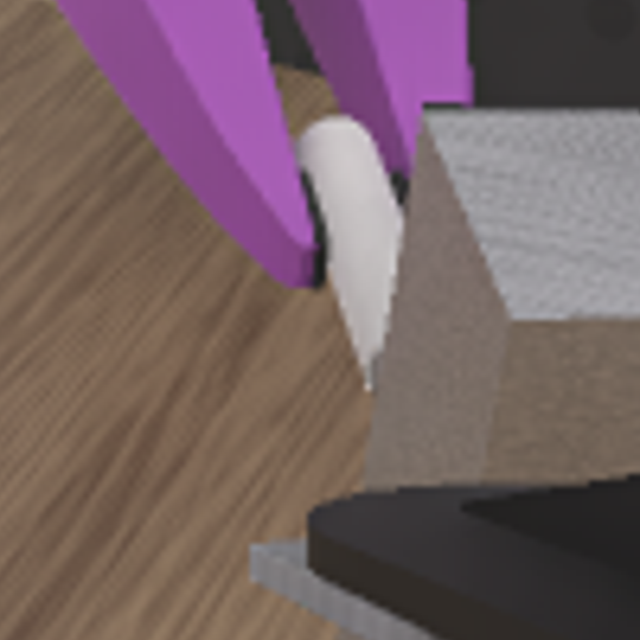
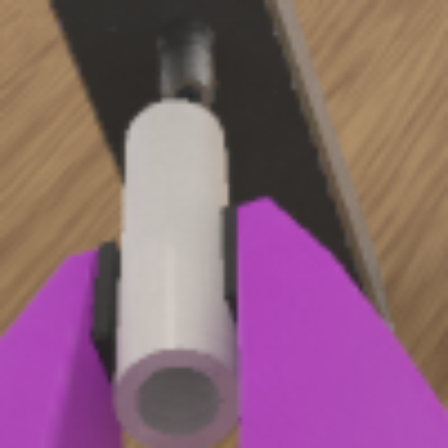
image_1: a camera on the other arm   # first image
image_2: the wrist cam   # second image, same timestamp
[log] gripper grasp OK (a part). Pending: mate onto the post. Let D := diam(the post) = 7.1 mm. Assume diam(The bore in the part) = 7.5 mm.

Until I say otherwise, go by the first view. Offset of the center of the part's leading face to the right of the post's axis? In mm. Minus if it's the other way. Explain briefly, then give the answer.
Leading end at x=411, y=368, post at x=420, y=431
Gap along the axis ≈ 11.5 mm
Pushed straight on, it lands at x=433, y=429
Its miss has a component of 13.2 px to the right
Scale that way ≈ 8.84 px/mm
Offset = 13.2 / 8.84 = 1.5 mm
=> 1.5

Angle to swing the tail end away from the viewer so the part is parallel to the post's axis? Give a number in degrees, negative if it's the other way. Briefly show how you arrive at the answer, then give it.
Leading end at x=411, y=368
30 mm back along its center line: x=361, y=230
If it were straight, that would be at x=361, y=228
The difference has a component of 1.9 px away from the viewer
At about 6.37 px/mm, that's 1.9 / 6.37 = 0.3 mm
Its tail end leans asin(0.3 / 30) = 1° that way, so its leading end points toward the viewer
=> -1

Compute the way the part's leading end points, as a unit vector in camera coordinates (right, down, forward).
[0.18, 0.48, -0.86]

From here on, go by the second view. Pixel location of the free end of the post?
x=187, y=99

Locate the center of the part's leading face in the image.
x=175, y=143

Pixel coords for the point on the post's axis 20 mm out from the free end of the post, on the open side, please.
x=189, y=176

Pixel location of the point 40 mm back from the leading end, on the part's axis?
x=177, y=341

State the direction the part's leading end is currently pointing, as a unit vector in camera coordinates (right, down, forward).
[-0.01, -0.43, 0.90]

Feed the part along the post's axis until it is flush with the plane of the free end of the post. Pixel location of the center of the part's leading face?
x=175, y=100
